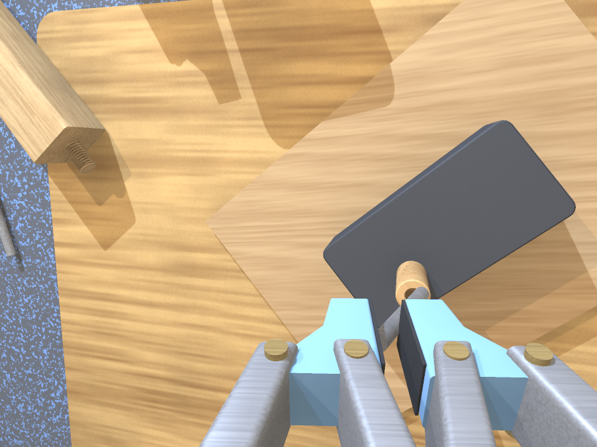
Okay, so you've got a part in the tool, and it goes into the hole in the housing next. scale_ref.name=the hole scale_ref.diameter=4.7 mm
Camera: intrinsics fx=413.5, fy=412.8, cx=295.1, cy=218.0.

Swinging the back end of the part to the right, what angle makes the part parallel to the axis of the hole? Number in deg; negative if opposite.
17
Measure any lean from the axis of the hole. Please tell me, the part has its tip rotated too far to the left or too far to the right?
Too far to the right.
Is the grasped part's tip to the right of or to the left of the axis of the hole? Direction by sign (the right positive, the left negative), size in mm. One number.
2.7
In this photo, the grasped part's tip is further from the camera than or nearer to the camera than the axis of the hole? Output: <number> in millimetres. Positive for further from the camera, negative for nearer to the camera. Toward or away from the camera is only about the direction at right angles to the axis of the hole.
-1.0
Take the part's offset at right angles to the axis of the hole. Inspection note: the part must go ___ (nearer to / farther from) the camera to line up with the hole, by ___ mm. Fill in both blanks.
Farther from, 1.0 mm
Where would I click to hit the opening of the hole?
[412, 296]
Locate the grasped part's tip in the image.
[422, 293]
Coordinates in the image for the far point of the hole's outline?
[413, 303]
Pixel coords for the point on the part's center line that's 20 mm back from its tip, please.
[402, 316]
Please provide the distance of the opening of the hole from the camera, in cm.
13.4 cm
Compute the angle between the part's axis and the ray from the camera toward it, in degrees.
23
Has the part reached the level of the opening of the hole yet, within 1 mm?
yes
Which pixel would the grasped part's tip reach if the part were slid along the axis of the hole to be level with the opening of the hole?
[421, 292]
